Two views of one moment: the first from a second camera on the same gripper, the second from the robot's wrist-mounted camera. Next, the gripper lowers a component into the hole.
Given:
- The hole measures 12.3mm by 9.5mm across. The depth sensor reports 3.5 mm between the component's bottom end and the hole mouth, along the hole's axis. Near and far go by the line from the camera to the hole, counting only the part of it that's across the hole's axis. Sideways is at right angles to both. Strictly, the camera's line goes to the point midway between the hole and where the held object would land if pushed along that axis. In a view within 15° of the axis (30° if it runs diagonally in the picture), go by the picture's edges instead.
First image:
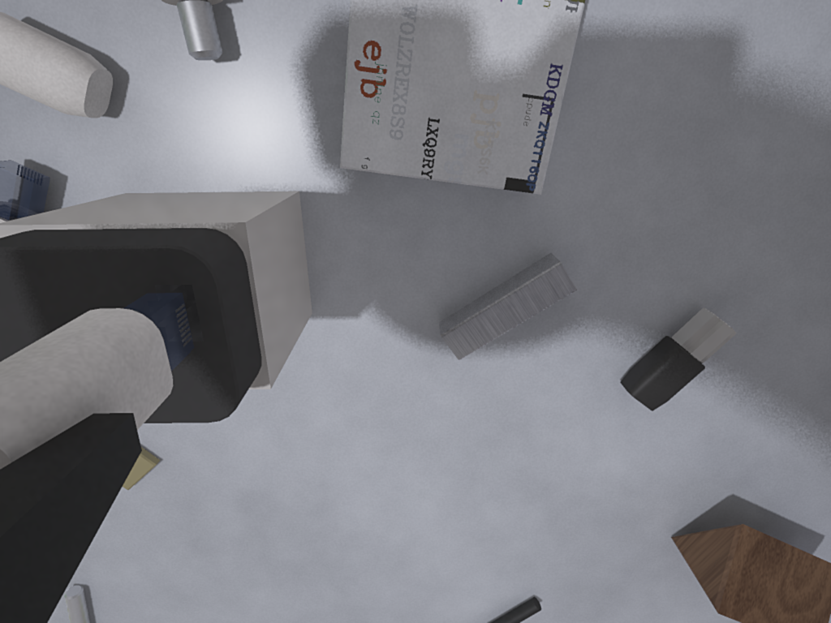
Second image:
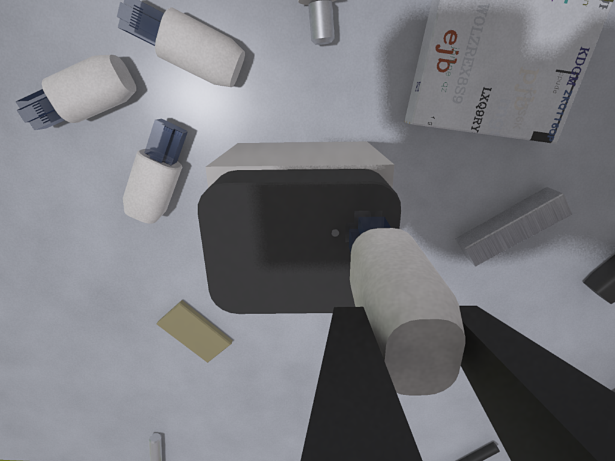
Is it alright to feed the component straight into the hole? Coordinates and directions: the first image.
Yes. It's lined up and straight, so slide it straight in.
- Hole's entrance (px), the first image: (179, 313)
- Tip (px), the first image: (171, 320)
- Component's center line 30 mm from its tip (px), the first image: (61, 410)
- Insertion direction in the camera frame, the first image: [0.00, -0.38, 0.92]
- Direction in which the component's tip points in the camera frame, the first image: [0.00, -0.38, 0.92]
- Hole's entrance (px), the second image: (367, 232)
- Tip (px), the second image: (370, 237)
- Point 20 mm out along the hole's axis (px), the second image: (382, 267)
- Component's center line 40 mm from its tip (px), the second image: (415, 342)
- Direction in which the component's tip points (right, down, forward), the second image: [0.00, -0.38, 0.92]
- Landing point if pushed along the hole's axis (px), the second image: (367, 232)
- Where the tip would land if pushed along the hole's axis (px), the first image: (180, 313)
